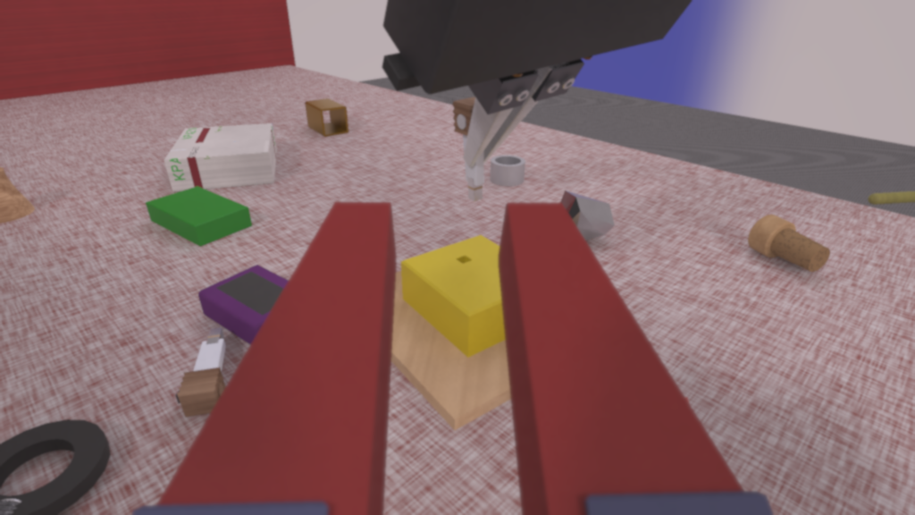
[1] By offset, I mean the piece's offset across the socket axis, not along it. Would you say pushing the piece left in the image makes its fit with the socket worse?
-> No

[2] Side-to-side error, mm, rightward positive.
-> 5.3 mm

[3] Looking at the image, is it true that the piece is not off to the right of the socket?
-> No

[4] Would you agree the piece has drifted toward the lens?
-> No

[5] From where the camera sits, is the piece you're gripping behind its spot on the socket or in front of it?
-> Behind

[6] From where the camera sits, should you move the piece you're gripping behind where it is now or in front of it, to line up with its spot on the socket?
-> In front

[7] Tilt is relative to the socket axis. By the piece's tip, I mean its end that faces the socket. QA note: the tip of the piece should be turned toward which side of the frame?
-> Left
